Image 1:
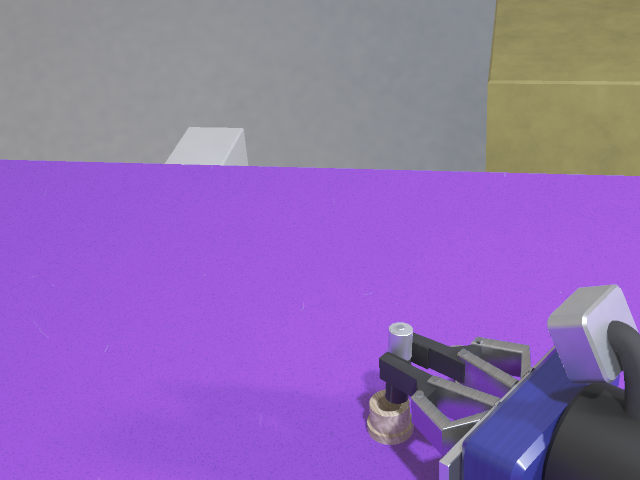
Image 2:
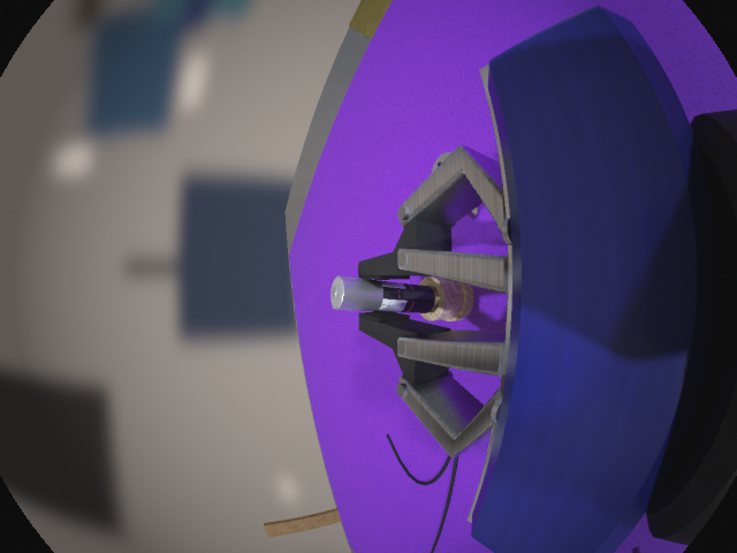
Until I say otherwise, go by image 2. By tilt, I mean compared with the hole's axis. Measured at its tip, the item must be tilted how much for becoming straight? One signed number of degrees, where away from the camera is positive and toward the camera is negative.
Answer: -2°
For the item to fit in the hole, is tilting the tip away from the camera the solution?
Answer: No
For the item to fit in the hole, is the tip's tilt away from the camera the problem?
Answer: Yes
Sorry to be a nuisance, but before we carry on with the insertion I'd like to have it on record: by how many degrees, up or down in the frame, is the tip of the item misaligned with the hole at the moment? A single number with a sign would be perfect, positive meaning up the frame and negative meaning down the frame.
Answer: -6°
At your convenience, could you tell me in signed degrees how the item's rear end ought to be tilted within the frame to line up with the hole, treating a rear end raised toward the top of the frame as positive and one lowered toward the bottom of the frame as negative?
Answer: -6°
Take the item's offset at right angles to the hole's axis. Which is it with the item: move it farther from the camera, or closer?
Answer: Move it farther from the camera, 5.7 mm.
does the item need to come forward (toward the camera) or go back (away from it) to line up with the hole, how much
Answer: back, 5.7 mm
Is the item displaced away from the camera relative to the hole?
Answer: No
